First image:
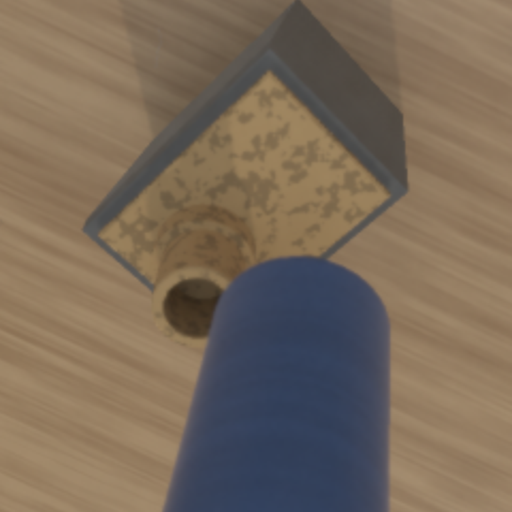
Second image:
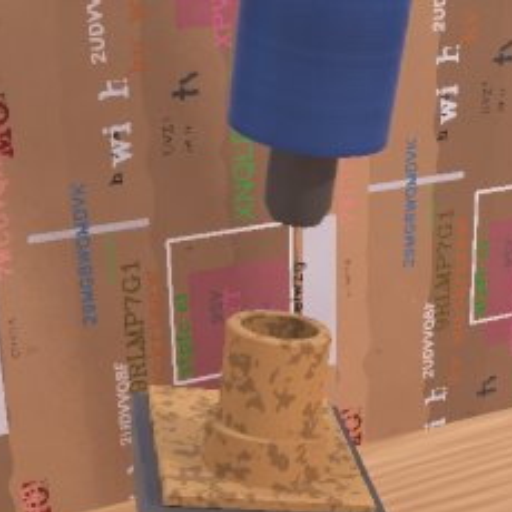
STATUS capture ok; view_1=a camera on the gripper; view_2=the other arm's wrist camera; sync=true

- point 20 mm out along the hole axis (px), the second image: (293, 213)
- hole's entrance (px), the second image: (279, 325)
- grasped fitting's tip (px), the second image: (295, 217)
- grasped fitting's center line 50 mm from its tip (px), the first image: (282, 465)
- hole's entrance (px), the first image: (197, 309)
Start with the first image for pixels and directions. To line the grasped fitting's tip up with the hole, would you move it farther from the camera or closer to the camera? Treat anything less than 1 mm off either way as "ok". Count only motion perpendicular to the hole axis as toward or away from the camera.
farther
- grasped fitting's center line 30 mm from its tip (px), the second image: (317, 56)
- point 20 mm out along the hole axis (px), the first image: (189, 362)
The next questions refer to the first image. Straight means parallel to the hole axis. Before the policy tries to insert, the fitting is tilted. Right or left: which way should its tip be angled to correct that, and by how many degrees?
Left, 5.3 degrees
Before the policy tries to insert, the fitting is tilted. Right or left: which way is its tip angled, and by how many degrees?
Right, 5.3 degrees
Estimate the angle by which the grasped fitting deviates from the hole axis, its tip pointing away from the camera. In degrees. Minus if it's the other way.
-5.1
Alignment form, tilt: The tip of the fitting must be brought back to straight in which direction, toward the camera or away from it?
The tip must be brought back 5.1° away from the camera.
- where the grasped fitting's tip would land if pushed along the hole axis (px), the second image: (286, 286)
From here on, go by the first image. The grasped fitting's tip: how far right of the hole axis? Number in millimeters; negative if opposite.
21
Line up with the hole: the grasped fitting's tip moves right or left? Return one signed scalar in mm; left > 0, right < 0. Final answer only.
21
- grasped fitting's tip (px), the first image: (308, 278)
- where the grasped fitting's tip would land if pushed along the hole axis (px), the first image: (306, 246)
